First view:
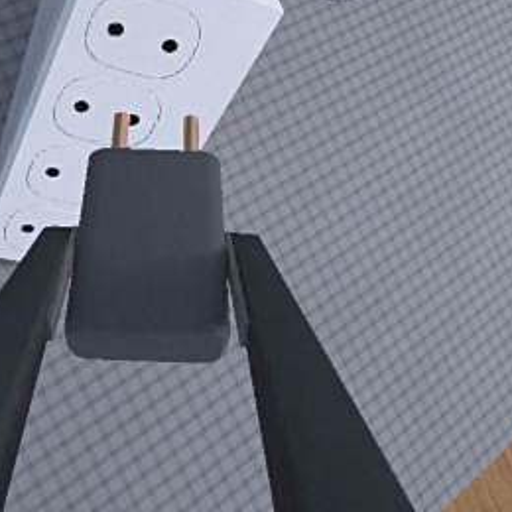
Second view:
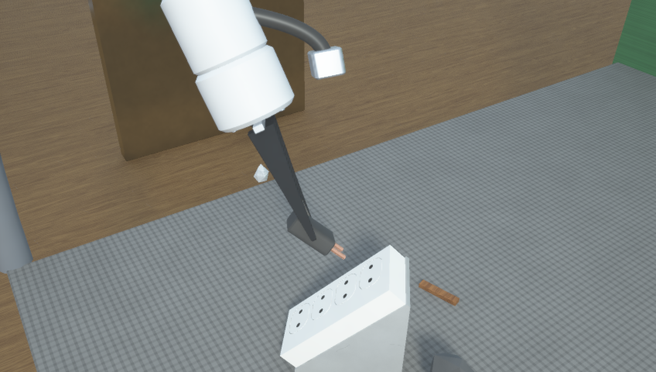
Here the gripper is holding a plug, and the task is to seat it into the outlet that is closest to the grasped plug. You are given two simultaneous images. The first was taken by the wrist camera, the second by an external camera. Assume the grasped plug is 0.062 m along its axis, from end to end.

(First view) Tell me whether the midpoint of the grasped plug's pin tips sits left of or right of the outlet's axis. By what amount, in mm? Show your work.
Tip at (156, 117), outlet at (143, 38)
Gap along the axis ≈ 36.6 mm
Pushed straight in, it lands at (147, 43)
Its miss has a component of 4.2 px right
Scale that way ≈ 3.07 px/mm
Offset = 4.2 / 3.07 = 1.4 mm
Final answer: 1.4 mm right

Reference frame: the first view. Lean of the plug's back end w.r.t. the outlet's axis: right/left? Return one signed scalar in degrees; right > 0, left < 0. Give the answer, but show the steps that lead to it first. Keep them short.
Tip at (156, 117)
50 mm back along its center line: (149, 291)
If it were straight, that would be at (174, 274)
The difference has a component of 27.1 px left
At about 4.73 px/mm, that's 27.1 / 4.73 = 5.7 mm
Its back end leans asin(5.7 / 50) = 7° that way, so its tip points right
Final answer: -7

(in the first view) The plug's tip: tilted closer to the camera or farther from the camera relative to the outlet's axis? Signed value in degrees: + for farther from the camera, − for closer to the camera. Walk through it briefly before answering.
Tip at (156, 117)
50 mm back along its center line: (149, 291)
If it were straight, that would be at (174, 274)
The difference has a component of 16.9 px farther from the camera
At about 2.82 px/mm, that's 16.9 / 2.82 = 6.0 mm
Its back end leans asin(6.0 / 50) = 7° that way, so its tip points closer to the camera
Final answer: -7

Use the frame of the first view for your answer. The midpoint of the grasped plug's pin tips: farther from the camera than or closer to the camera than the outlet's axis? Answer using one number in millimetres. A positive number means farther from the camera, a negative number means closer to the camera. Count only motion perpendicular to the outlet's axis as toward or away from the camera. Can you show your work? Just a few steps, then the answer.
The first view: tip at (156, 117), outlet at (143, 38)
The second view: tip at (343, 253), outlet at (370, 273)
Let g be the gap along the axis, d the offset away from the first view's camera, and s the offset to the right in the first view
s ≈ 1.4 mm
In the first view it looks 22.2 mm out along the axis: 0.55 g + 0.84 d - 0.01 s = 22.2
In the second view it looks 31.5 mm out along the axis: 0.87 g + 0.05 d - 0.48 s = 31.5
Solving: g = 36.8 mm, d = 2.3 mm
Final answer: 2.3

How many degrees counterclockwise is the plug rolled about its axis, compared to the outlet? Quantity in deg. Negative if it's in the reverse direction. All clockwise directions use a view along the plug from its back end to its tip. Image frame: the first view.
21

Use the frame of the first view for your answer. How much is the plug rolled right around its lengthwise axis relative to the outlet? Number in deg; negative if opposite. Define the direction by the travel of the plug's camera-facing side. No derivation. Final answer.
-21
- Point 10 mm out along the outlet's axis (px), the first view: (144, 55)
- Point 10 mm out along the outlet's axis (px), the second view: (363, 267)
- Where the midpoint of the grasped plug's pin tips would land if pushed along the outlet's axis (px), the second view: (369, 275)

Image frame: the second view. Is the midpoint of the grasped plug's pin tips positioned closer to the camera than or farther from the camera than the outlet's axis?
Closer

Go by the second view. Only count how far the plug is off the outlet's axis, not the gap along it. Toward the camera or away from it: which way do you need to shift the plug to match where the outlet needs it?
Away

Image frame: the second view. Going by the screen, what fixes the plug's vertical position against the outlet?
Bring it higher

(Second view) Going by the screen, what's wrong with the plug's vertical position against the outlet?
It's low
